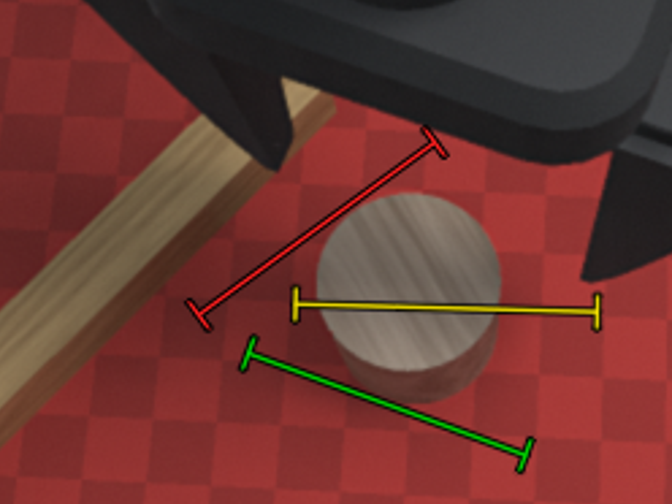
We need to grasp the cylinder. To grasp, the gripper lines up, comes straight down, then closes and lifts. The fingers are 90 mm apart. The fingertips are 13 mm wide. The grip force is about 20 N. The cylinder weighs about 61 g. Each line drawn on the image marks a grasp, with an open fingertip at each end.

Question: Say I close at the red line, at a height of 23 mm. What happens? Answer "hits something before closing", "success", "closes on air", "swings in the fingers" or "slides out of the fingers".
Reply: closes on air
